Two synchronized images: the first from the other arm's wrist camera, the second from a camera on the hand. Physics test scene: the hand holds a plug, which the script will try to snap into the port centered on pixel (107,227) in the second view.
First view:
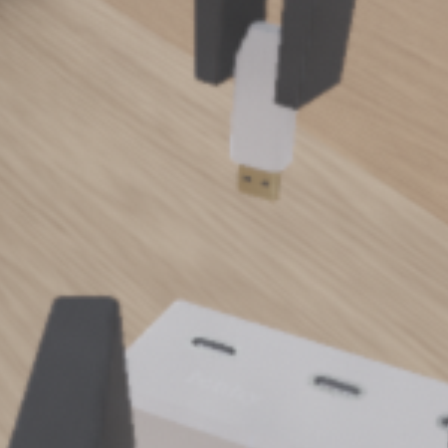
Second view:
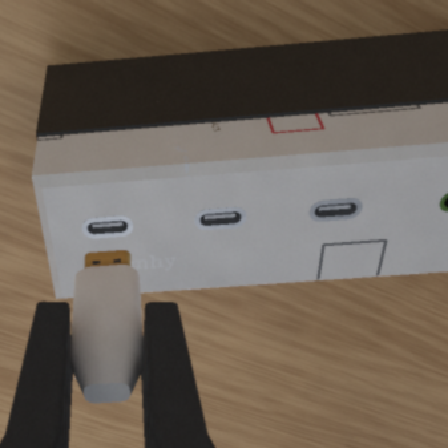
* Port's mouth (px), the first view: [213, 346]
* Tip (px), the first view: [258, 194]
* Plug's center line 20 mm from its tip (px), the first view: [265, 94]
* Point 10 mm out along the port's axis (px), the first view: [216, 301]
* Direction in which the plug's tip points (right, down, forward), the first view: [-0.08, 0.82, 0.56]
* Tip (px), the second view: [107, 255]
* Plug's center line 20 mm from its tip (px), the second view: [107, 333]
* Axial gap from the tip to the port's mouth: 26.5 mm
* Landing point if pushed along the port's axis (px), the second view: [108, 177]
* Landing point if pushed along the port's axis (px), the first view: [249, 317]
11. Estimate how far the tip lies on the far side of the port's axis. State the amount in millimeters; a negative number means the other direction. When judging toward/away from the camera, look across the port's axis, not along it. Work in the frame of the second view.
-12.5
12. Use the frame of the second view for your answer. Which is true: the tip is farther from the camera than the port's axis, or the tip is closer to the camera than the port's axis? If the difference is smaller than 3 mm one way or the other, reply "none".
Closer
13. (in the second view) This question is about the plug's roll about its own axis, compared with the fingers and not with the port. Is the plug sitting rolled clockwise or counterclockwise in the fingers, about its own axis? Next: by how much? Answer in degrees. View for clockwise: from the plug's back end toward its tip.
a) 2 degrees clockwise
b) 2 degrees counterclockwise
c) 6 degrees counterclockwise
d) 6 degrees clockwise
c
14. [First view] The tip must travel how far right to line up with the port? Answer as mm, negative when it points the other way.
-6.3
